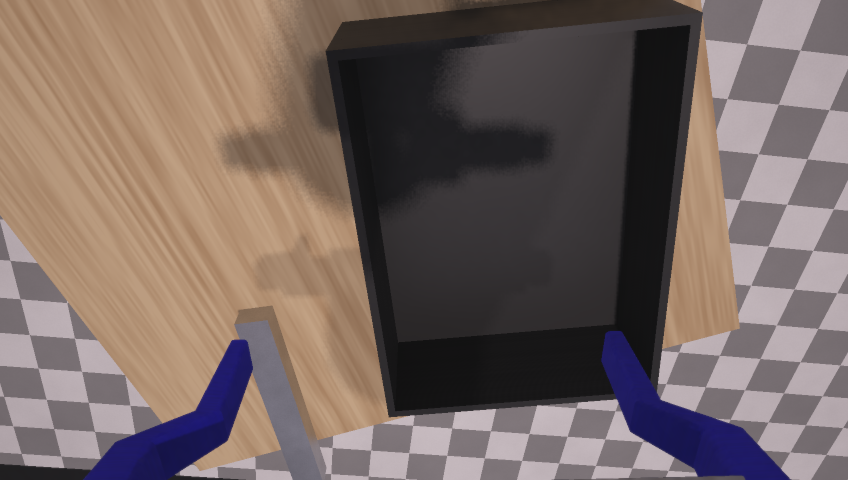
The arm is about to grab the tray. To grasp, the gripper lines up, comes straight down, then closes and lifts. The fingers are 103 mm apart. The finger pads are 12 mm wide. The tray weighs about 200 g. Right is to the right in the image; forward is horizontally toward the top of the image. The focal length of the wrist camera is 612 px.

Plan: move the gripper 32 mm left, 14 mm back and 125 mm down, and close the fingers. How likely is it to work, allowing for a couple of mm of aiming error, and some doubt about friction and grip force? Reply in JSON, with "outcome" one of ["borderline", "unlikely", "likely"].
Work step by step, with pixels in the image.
Open fingertips: [249, 208] and [463, 203]
Their height above the table: 32 mm
Way in: clear.
The fingers overlap it by 28 mm from their tips.
Width at the pads: 4 mm
Once gripped, the pads press on it head-on.
Weight: about 200 g
Center of mass: [506, 212], 71 mm horizontally from the middle of where it's gripped
The pads can hold that.
Answer: {"outcome": "likely"}

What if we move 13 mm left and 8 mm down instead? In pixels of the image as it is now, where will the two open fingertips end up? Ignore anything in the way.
[214, 338] and [554, 330]

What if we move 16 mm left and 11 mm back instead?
[201, 383] and [544, 376]
